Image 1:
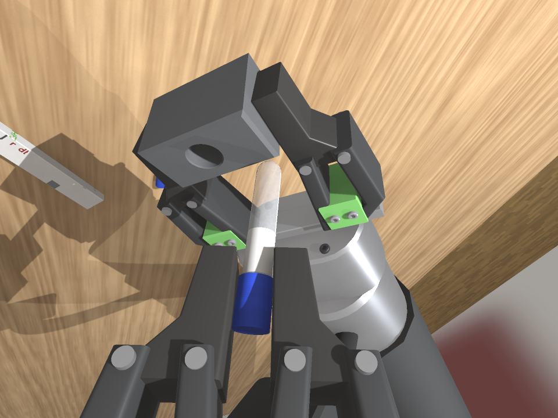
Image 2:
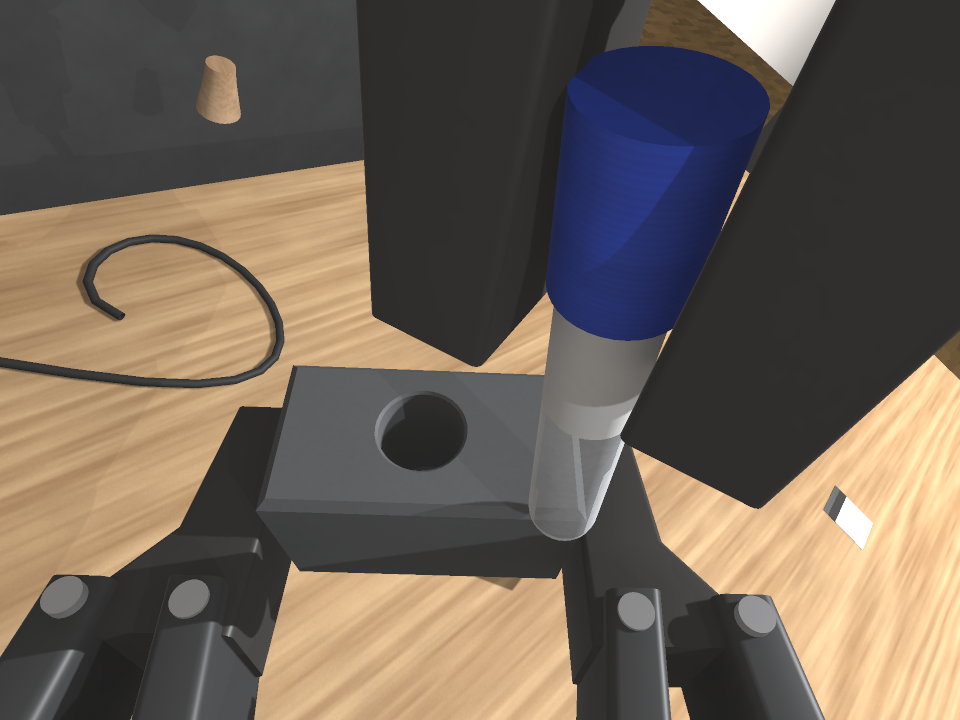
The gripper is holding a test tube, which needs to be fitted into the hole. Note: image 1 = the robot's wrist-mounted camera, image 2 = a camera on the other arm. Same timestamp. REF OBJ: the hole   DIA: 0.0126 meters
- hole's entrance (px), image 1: [204, 157]
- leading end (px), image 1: [269, 163]
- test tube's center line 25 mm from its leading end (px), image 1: [262, 225]
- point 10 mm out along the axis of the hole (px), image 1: [200, 180]
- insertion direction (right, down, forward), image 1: [0.02, -0.86, 0.52]
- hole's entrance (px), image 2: [421, 429]
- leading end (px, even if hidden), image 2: [559, 518]
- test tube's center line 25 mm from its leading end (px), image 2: [584, 417]
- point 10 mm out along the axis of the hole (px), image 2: [418, 392]
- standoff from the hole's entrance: 1 mm
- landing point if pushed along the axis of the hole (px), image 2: [558, 519]
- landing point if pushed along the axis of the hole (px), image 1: [270, 162]

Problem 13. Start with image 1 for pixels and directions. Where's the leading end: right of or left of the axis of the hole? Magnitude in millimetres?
23 mm right

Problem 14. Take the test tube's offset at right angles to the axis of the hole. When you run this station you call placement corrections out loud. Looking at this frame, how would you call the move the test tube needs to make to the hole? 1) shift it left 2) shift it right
1

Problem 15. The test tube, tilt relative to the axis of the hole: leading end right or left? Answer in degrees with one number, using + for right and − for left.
3.5

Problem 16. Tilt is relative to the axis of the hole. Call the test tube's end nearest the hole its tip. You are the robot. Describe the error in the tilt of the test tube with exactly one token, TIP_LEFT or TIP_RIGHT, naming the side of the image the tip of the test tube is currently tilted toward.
TIP_RIGHT

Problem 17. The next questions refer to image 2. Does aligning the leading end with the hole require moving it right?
no
